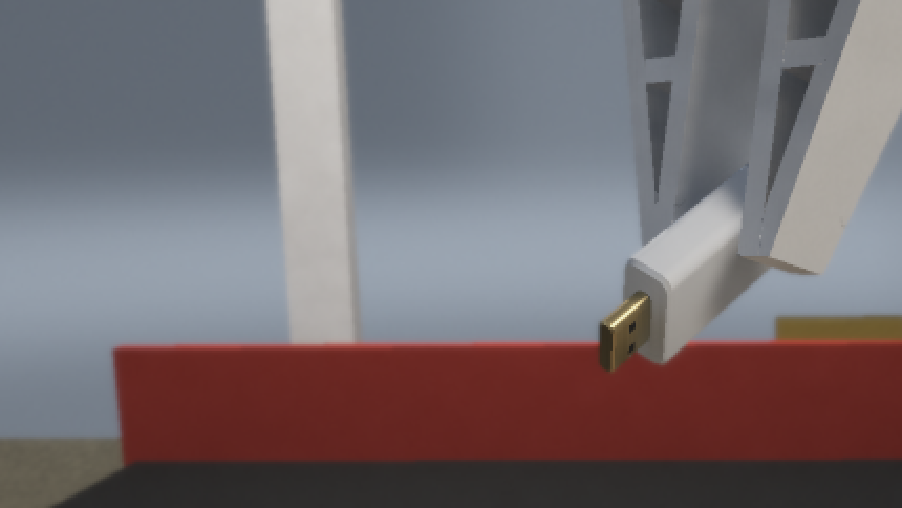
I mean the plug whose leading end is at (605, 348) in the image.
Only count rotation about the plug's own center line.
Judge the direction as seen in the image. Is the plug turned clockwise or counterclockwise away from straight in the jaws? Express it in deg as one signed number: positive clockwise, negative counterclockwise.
+31
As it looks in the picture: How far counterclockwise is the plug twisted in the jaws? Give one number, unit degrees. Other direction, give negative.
-31
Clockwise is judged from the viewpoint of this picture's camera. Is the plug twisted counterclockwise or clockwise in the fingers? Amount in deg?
Clockwise, 31°
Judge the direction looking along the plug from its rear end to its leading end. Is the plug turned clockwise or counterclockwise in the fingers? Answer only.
Counterclockwise
